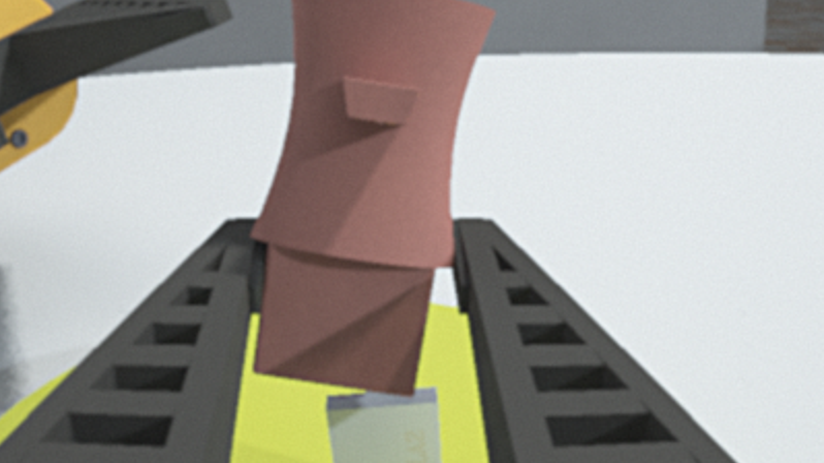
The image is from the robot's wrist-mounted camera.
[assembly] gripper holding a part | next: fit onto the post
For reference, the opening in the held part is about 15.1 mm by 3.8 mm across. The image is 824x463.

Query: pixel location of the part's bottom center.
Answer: (333, 377)

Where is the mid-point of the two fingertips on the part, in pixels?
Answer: (359, 232)

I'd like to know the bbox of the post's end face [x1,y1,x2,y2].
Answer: [325, 386, 438, 410]

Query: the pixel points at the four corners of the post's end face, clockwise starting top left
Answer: (326, 395), (436, 386), (438, 402), (325, 410)

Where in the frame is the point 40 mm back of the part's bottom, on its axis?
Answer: (382, 60)

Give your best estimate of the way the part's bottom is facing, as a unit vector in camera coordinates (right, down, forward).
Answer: [-0.15, 0.98, 0.12]

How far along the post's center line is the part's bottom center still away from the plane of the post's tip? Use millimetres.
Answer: 6 mm

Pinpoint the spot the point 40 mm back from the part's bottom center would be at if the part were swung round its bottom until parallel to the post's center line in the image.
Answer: (294, 72)

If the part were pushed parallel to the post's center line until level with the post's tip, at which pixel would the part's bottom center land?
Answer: (337, 411)

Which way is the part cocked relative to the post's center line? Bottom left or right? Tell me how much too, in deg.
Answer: left, 15°

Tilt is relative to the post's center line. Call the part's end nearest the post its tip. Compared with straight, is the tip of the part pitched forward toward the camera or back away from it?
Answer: The tip is pitched forward toward the camera.

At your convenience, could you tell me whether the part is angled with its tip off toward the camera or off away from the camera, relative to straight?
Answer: Toward

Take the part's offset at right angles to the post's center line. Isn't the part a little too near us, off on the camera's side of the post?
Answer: Yes

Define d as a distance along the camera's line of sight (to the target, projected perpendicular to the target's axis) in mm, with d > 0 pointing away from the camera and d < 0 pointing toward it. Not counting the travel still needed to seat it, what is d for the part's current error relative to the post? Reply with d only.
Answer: -2
